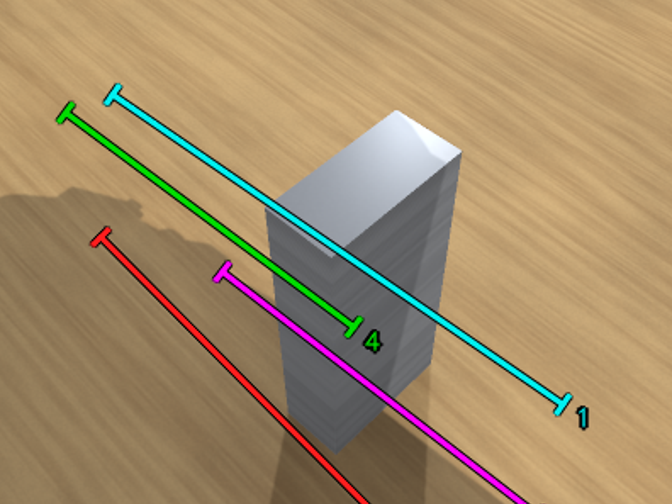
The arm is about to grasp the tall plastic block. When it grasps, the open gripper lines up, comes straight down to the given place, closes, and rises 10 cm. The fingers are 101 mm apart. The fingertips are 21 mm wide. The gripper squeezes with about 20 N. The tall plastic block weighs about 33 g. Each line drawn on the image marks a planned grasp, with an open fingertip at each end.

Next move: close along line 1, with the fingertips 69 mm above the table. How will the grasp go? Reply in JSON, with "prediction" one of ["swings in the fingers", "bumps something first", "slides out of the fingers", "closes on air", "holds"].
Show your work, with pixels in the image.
Open fingertips: (112, 94) and (562, 404)
Way in: clear.
The fingers overlap it by 3 mm from their tips.
Width at the pads: 15 mm
Once gripped, the pads press on it head-on.
Weight: about 33 g
Center of mass: (363, 300), 10 mm horizontally from the middle of where it's gripped
The pads can hold that.
Answer: {"prediction": "holds"}
